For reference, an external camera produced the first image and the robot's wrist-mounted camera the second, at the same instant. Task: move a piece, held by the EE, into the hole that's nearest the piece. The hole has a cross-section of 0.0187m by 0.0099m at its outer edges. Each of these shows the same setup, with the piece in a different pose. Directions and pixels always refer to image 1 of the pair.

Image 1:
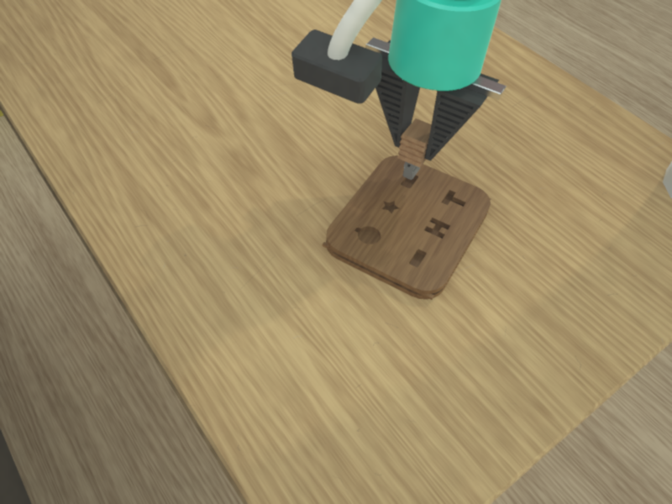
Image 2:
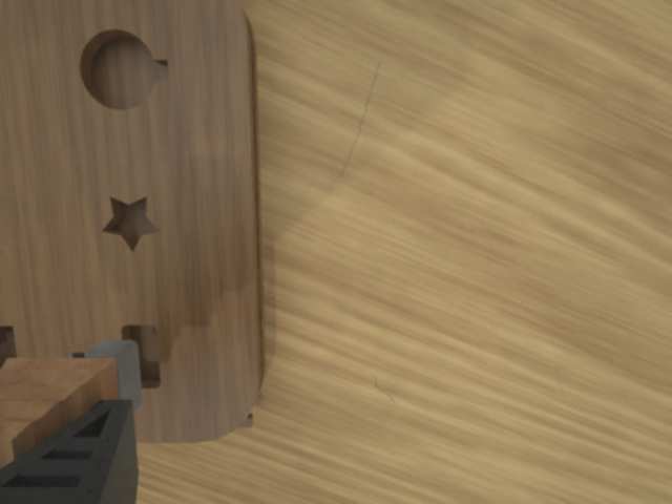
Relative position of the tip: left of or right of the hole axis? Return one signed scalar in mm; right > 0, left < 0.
0
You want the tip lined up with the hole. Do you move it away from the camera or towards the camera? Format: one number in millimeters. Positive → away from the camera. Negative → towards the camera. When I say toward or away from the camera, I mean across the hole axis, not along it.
0
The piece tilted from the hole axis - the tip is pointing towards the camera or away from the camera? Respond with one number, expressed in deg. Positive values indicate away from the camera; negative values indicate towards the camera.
0
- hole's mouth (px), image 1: (409, 180)
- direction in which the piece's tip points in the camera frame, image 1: [-0.05, 0.62, 0.78]

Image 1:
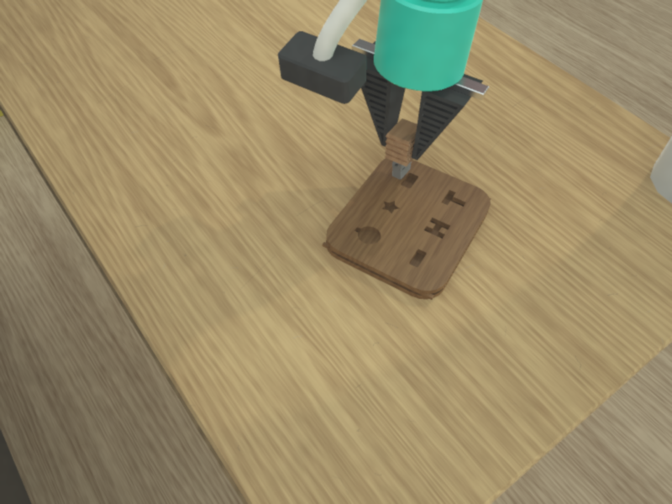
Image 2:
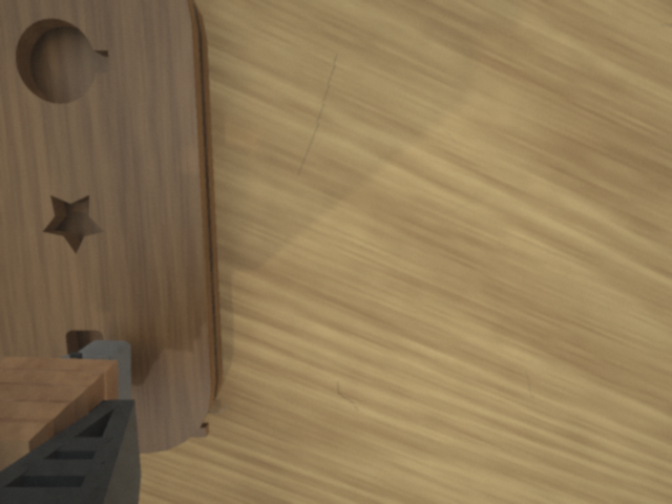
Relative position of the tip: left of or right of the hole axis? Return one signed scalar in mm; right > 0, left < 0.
-9
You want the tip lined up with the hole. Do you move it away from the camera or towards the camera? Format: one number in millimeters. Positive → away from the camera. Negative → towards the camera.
-3
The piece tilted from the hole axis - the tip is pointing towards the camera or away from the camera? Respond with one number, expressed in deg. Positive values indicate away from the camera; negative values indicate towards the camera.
-1
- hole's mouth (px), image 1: (409, 180)
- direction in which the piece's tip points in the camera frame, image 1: [0.01, 0.65, 0.76]
